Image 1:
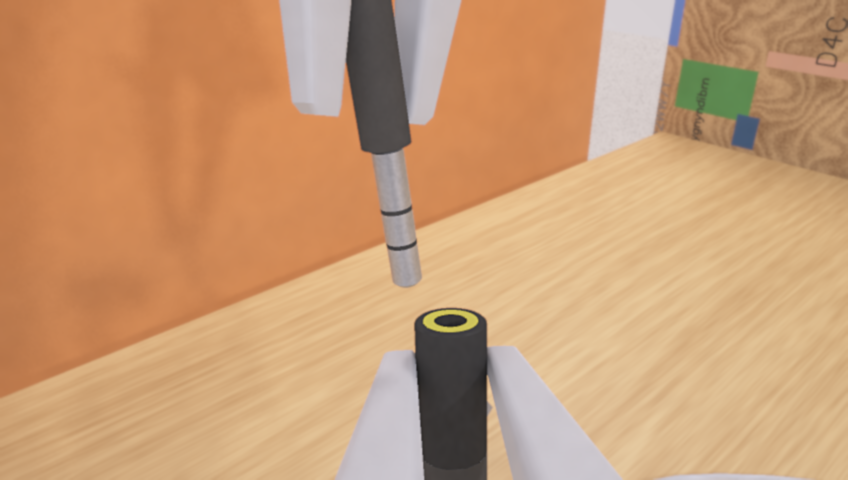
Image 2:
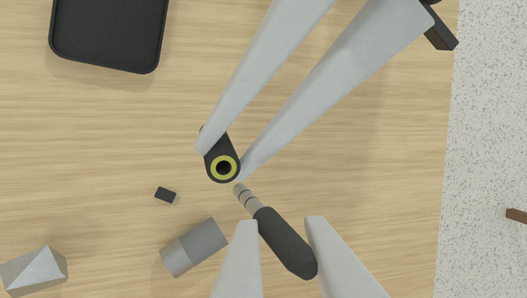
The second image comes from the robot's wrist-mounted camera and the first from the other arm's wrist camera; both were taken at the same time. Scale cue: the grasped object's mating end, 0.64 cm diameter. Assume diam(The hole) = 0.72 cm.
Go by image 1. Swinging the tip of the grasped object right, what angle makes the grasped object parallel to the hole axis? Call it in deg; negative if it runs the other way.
-6
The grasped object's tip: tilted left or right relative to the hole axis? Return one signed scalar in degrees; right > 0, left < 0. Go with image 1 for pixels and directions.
6
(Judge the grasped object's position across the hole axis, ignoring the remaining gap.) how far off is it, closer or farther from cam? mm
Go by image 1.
farther, 1.2 mm
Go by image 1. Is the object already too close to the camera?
No
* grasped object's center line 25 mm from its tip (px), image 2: [259, 213]
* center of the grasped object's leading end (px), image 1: [407, 282]
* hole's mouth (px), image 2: [223, 167]
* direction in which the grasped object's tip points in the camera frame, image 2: [-0.37, -0.28, 0.89]
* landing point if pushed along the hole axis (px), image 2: [236, 181]
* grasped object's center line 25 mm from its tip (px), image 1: [390, 169]
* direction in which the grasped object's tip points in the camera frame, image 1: [0.13, 0.91, 0.40]
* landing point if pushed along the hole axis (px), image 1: [409, 319]
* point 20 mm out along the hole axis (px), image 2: [229, 185]
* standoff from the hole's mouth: 8.3 mm
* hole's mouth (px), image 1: [450, 320]
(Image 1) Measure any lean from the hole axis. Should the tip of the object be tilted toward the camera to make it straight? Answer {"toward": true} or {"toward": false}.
{"toward": true}
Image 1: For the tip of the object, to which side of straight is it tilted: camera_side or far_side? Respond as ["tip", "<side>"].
["tip", "far_side"]
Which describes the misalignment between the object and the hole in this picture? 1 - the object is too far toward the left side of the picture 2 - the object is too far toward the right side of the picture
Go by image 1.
1
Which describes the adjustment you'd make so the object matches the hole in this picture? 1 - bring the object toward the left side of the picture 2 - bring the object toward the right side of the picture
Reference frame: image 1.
2
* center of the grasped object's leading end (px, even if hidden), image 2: [238, 188]
